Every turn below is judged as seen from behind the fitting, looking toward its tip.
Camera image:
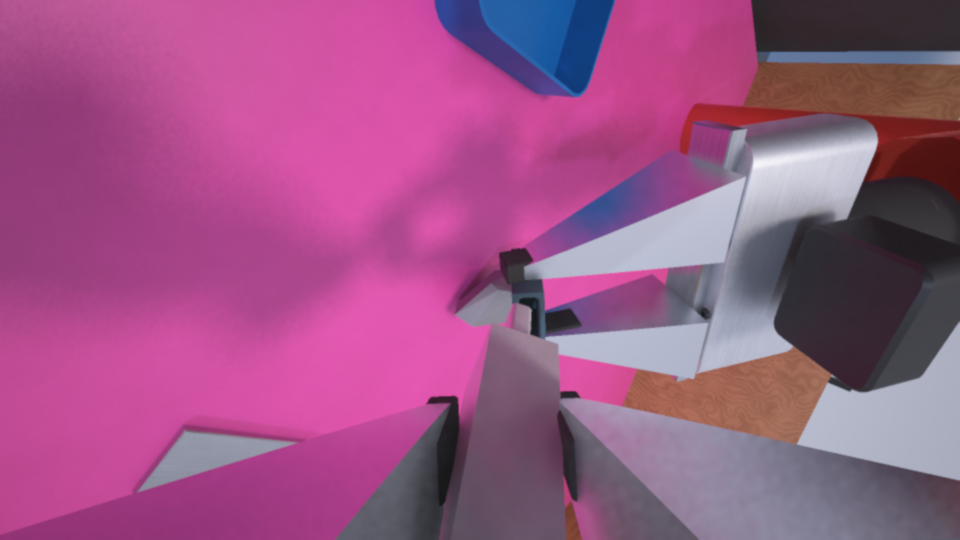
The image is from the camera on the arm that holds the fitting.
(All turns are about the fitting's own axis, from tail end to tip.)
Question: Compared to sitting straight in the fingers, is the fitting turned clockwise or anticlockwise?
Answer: Clockwise
